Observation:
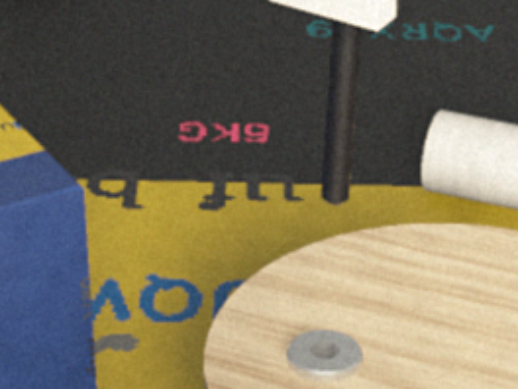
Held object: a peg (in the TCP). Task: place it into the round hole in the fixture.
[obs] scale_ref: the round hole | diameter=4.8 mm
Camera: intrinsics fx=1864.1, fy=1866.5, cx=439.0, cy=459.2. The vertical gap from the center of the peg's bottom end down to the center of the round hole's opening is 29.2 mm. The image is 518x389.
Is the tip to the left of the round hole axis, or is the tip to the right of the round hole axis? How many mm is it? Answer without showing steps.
right, 0.9 mm
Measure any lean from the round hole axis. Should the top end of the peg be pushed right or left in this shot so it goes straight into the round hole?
Left.
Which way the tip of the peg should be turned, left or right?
It should be turned to the right.
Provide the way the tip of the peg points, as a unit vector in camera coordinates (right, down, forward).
[-0.10, 0.79, 0.61]
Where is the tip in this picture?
(334, 200)
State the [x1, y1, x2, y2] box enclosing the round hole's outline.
[310, 341, 339, 358]
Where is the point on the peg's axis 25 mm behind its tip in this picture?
(345, 52)
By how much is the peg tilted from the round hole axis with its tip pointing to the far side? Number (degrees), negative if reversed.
-1
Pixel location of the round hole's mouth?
(324, 350)
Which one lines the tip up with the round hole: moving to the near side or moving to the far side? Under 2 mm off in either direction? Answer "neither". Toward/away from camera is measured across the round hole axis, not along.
neither
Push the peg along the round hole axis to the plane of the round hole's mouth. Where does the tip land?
(330, 352)
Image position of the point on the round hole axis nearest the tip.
(329, 198)
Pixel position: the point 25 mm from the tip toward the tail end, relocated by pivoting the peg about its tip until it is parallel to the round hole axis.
(339, 54)
